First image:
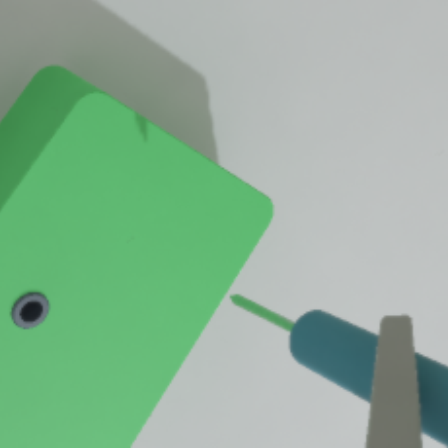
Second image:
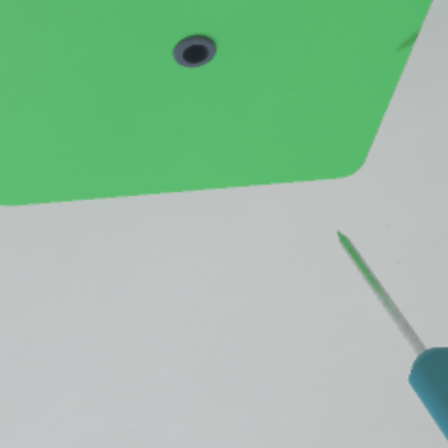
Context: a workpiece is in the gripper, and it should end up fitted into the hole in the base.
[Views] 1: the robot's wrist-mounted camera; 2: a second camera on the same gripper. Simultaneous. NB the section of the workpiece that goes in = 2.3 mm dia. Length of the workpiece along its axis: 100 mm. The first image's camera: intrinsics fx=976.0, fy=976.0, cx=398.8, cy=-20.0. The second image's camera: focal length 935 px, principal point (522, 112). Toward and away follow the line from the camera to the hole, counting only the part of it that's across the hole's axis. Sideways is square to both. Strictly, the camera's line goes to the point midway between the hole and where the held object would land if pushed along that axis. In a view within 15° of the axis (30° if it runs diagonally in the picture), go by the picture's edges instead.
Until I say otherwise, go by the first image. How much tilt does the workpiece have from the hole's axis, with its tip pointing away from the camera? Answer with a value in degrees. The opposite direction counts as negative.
10
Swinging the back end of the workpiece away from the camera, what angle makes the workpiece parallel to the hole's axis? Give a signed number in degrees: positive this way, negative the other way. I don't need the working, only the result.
10
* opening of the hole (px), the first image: (31, 311)
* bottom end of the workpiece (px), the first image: (230, 296)
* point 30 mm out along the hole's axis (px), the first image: (73, 368)
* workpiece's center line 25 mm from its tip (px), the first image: (280, 321)
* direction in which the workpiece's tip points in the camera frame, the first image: [-0.55, 0.07, 0.83]
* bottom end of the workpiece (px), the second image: (337, 230)
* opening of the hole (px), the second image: (195, 54)
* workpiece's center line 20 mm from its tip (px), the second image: (382, 296)
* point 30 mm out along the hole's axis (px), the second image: (233, 164)
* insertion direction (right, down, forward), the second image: [-0.43, -0.71, 0.56]
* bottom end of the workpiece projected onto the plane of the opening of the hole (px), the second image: (295, 127)
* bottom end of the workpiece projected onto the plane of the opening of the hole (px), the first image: (174, 249)
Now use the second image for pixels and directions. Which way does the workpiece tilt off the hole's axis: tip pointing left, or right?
left
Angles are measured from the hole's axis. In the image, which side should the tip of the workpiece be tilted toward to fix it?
Right
